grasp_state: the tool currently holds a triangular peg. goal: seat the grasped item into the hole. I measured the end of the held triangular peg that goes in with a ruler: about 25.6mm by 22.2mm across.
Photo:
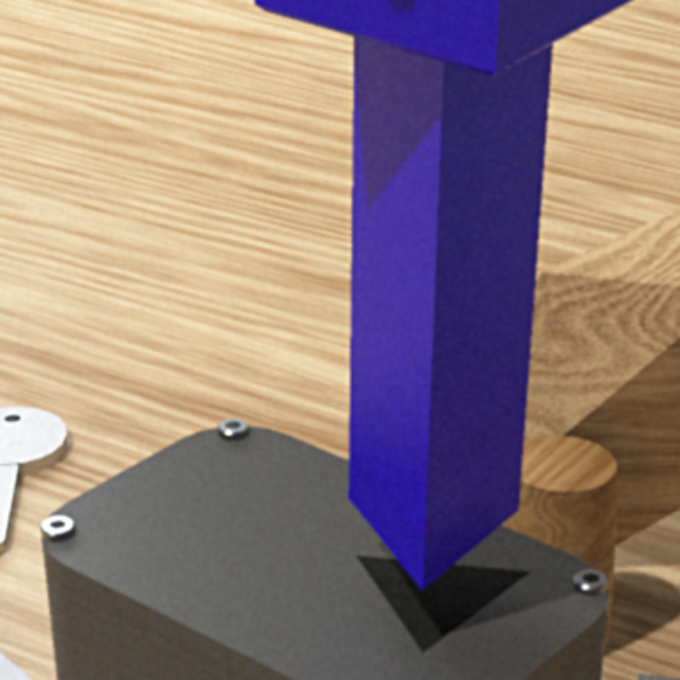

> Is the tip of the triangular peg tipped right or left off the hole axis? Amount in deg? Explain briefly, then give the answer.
Tip at (429, 538)
50 mm back along its center line: (442, 224)
If it were straight, that would be at (438, 220)
The difference has a component of 4.8 px right
At about 7.58 px/mm, that's 4.8 / 7.58 = 0.6 mm
Its top leans asin(0.6 / 50) = 1° that way, so its tip points left
So: Left, 1°
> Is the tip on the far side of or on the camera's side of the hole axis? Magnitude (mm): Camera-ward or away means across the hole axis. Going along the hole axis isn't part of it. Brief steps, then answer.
Tip at (429, 538), hole at (436, 592)
Gap along the axis ≈ 8.2 mm
Pushed straight in, it lands at (428, 585)
Its miss has a component of 6.7 px away from the camera
Scale that way ≈ 3.79 px/mm
Offset = 6.7 / 3.79 = 1.8 mm
So: Far side, 1.8 mm
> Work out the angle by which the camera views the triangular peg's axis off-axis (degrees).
56°
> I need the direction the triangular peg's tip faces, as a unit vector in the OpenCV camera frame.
[-0.04, 0.80, 0.59]
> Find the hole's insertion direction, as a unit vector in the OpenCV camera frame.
[-0.03, 0.82, 0.58]
